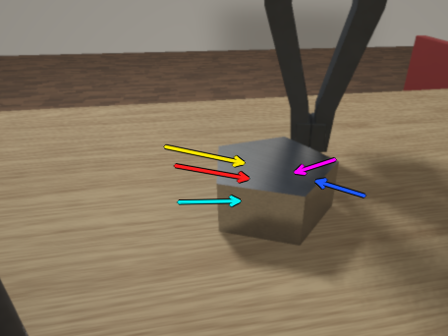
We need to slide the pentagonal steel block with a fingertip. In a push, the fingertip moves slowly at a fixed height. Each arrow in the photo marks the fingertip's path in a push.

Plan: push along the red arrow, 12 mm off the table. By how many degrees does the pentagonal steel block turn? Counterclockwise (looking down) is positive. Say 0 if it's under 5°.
-12
